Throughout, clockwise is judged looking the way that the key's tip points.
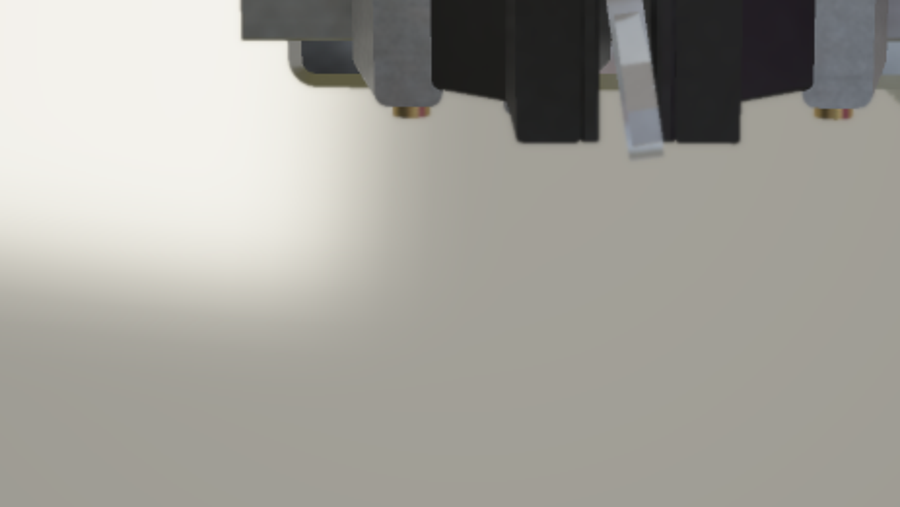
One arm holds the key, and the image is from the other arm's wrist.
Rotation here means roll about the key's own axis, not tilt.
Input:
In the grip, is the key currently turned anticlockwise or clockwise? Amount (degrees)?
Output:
8 degrees clockwise
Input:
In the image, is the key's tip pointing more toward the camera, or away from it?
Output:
toward
